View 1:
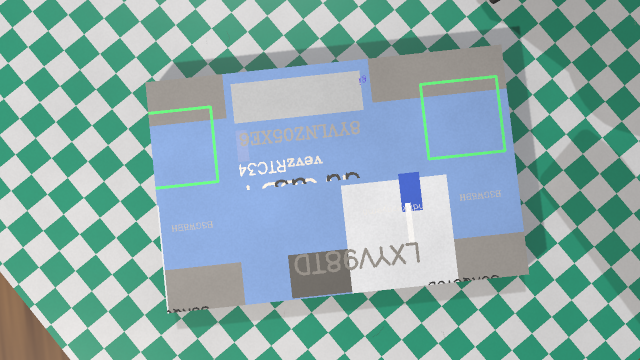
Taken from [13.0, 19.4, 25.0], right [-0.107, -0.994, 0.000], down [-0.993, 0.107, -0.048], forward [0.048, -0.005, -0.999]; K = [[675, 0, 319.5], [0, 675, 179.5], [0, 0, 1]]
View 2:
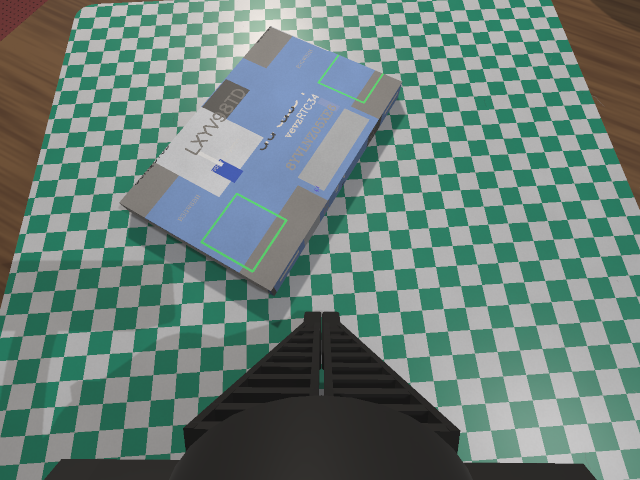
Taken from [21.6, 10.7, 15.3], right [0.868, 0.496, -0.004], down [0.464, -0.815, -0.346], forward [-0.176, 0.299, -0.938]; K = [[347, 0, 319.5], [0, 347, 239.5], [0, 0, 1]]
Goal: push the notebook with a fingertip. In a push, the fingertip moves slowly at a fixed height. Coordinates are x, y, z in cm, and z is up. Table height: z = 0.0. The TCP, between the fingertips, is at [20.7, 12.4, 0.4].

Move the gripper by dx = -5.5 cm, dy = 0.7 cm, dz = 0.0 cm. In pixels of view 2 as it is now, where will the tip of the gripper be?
[225, 244]

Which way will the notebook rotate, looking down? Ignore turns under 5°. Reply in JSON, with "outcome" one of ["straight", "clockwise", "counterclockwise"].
{"outcome": "clockwise"}
